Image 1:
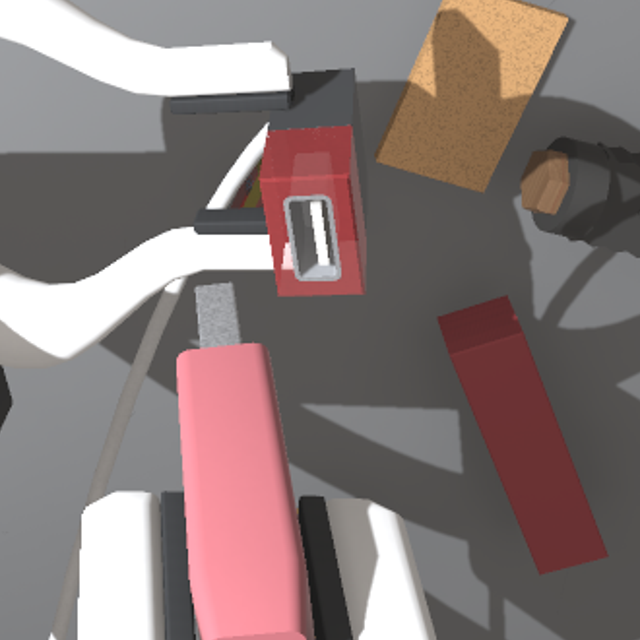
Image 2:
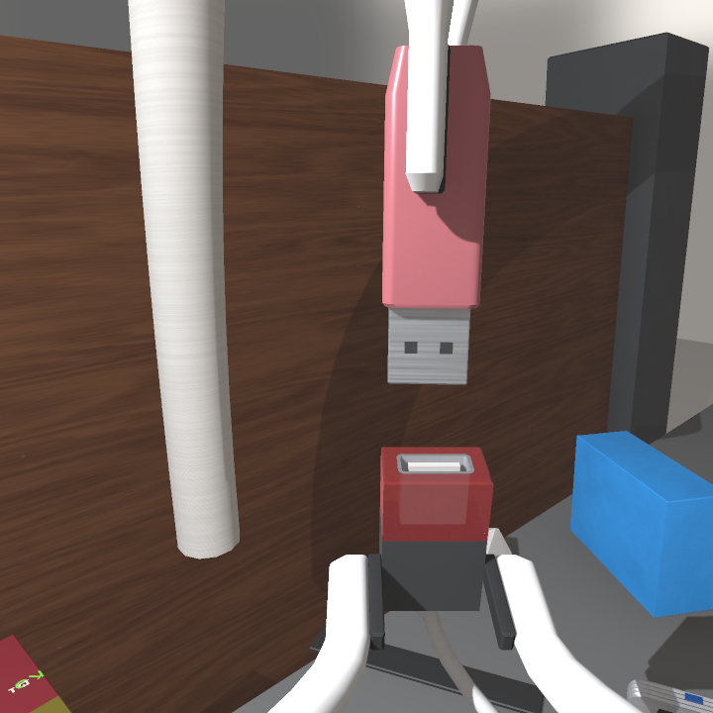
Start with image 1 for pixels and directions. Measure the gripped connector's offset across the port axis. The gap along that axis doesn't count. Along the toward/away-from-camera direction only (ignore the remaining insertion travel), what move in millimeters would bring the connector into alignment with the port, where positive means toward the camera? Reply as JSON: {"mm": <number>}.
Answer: {"mm": -1.2}
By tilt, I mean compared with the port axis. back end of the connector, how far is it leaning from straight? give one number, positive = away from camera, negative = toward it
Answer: -2°
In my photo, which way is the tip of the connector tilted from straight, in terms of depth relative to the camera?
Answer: Away from the camera
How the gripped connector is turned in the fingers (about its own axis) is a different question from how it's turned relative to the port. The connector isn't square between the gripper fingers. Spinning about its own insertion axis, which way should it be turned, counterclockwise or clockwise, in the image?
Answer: clockwise
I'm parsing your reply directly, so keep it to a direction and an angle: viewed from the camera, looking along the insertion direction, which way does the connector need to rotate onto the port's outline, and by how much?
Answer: counterclockwise 2°
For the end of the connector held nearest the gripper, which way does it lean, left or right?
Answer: right
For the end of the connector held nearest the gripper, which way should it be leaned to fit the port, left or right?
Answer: left
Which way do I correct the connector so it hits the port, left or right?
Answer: right
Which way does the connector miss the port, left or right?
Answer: left
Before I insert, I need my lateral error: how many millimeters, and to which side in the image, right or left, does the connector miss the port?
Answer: 10.1 mm, left
